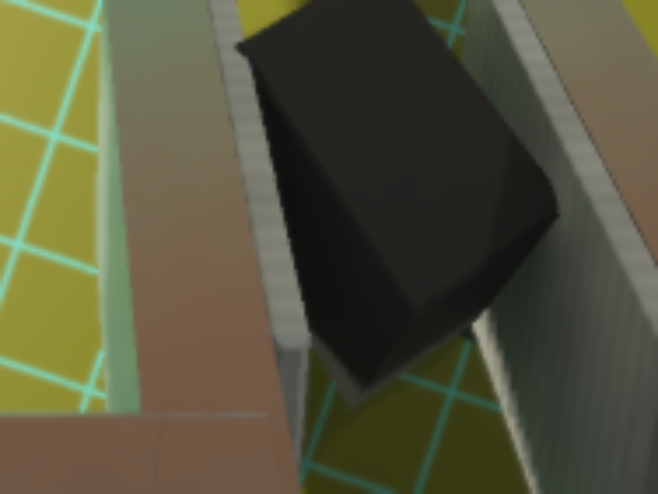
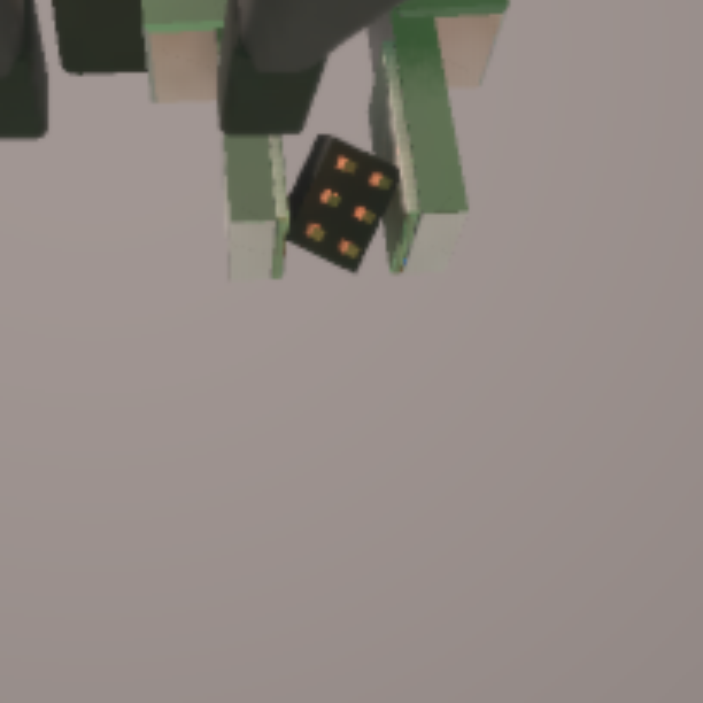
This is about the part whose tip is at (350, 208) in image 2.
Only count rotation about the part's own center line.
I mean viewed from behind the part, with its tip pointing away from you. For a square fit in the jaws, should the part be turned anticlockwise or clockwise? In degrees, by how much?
Clockwise, 29°

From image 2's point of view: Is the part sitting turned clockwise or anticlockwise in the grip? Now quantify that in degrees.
Clockwise, 29°
